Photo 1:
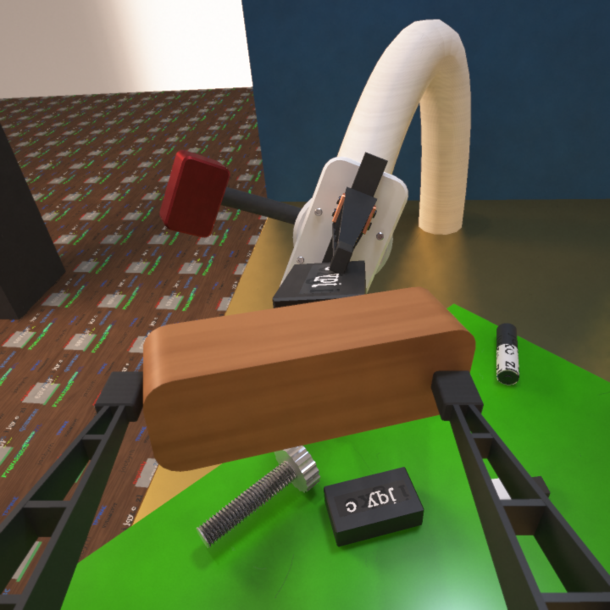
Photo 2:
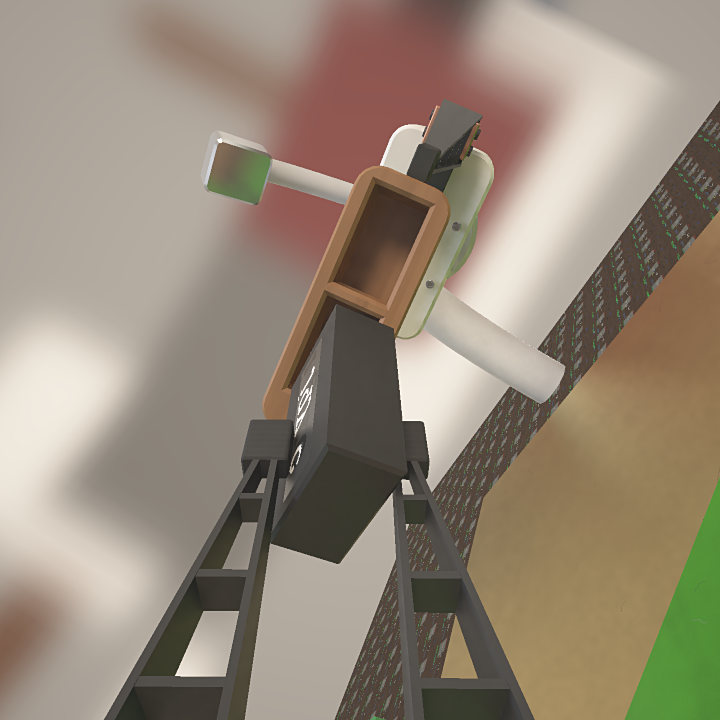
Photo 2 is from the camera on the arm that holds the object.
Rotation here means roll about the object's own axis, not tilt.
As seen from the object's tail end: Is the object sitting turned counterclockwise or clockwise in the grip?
clockwise
